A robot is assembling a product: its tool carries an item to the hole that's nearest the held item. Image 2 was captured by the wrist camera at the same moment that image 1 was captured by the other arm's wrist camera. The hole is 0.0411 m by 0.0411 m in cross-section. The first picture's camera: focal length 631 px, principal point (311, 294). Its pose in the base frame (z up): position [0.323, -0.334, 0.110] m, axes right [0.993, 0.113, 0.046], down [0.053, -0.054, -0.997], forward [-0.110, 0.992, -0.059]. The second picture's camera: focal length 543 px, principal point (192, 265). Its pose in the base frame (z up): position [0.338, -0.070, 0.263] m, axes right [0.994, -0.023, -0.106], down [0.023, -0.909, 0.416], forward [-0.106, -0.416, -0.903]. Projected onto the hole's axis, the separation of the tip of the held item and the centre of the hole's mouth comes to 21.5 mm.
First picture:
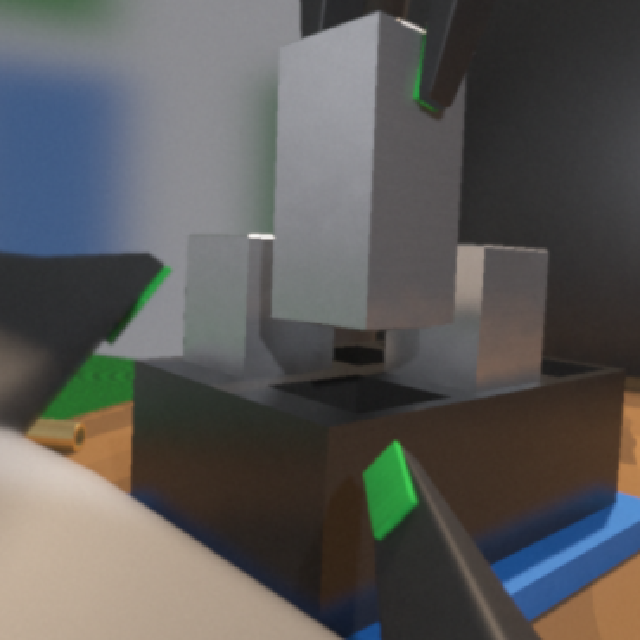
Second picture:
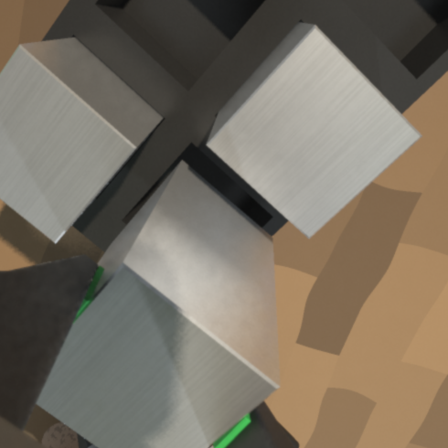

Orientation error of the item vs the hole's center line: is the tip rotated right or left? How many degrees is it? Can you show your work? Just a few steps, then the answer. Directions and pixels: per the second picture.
Tip at (190, 240)
50 mm back along its center line: (167, 310)
If it were straight, that would be at (169, 312)
The difference has a component of 2.6 px left
At about 3.84 px/mm, that's 2.6 / 3.84 = 0.7 mm
Its back end leans asin(0.7 / 50) = 1° that way, so its tip points right
Final answer: 1° right
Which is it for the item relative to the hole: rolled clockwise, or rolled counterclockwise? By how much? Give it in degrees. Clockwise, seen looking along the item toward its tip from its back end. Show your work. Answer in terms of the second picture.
Across its tip, its midline runs from (146, 204) to (232, 275)
Matched to the hole, that would run from (147, 203) to (231, 276)
So it's rolled about 2° counterclockwise
Final answer: 2° counterclockwise
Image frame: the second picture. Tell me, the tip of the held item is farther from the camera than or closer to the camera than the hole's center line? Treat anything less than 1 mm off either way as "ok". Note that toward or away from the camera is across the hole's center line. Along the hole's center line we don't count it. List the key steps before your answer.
The second picture: tip at (190, 240), hole at (196, 218)
The first picture: tip at (361, 322), hole at (358, 391)
Let g be the gap along the axis, d the offset away from the second picture's camera, and s the offset to the right in the second picture
s ≈ 0.1 mm
In the second picture it looks 7.7 mm out along the axis: 0.35 g + 0.94 d = 7.7
In the first picture it looks 21.0 mm out along the axis: 0.98 g - 0.2 d - 0.06 s = 21.0
Solving: g = 21.5 mm, d = 0.2 mm
Final answer: ok
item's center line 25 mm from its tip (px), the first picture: (365, 241)
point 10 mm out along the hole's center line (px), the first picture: (359, 359)
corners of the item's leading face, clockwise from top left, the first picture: (273, 318), (359, 315), (451, 325), (365, 331)
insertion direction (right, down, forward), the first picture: [-0.05, 1.00, 0.06]
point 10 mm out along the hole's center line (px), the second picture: (193, 228)
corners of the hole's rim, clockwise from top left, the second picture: (191, 142), (273, 216), (200, 287), (121, 220)
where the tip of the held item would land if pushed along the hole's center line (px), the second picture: (196, 219)
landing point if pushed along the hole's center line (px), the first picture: (358, 391)
